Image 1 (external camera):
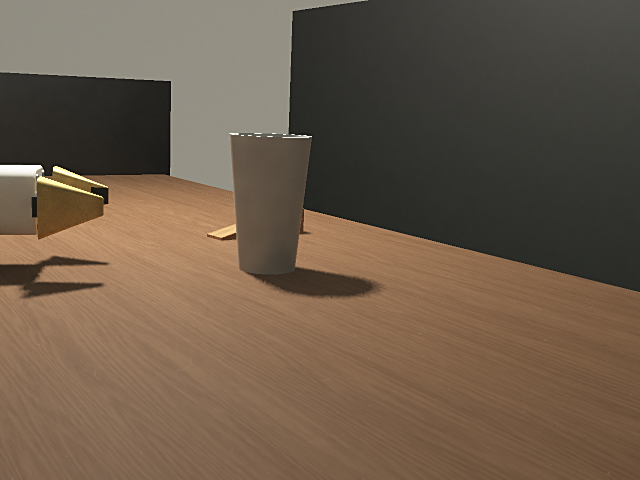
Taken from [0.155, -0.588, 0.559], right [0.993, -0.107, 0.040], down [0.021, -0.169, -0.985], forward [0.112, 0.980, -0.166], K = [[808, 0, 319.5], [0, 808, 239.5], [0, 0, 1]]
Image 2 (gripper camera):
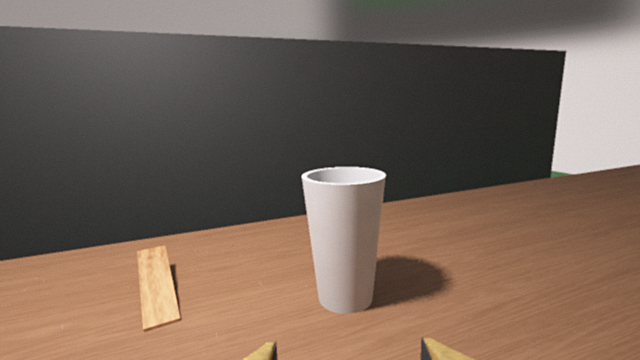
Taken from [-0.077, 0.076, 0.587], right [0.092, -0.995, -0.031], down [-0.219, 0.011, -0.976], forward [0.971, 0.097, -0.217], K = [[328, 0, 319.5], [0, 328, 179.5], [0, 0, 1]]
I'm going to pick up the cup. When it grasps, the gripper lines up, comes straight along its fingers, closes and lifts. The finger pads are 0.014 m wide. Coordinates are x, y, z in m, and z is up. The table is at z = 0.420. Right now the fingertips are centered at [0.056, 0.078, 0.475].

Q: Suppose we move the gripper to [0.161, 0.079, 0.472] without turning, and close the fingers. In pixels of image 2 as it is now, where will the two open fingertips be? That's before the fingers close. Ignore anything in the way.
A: [306, 258] and [392, 256]

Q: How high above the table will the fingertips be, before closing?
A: 0.052 m

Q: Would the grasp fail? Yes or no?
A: Yes
